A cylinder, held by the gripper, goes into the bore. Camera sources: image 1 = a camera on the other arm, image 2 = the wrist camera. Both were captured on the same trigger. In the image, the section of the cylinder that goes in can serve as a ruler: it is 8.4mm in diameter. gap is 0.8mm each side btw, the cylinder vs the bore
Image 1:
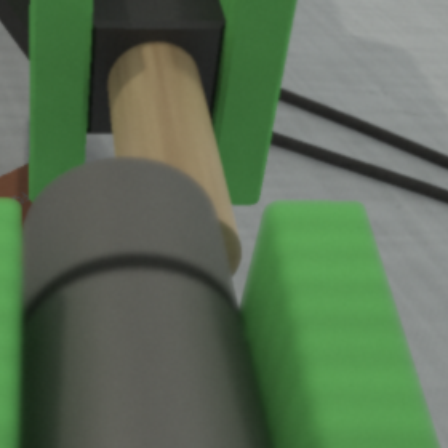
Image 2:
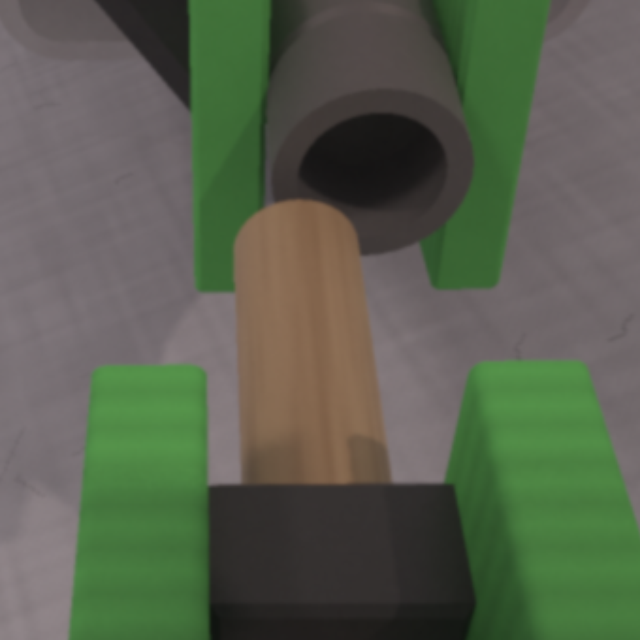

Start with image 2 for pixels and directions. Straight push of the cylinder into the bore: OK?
No. Shift the cylinder 6 mm to the right and 3 mm toward the viewer. Then guide it straight in.
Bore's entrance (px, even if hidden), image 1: [120, 237]
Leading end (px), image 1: [183, 257]
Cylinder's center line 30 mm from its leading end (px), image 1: [148, 56]
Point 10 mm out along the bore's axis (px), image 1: [112, 154]
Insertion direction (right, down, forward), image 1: [-0.03, 0.63, -0.78]
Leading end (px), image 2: [295, 250]
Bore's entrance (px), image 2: [371, 177]
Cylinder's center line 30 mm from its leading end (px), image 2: [328, 627]
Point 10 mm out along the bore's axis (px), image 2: [388, 275]
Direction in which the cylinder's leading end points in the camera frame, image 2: [0.03, -0.74, 0.67]
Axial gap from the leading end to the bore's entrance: 3 mm
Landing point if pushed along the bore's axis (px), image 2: [293, 226]
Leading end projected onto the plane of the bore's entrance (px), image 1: [187, 281]
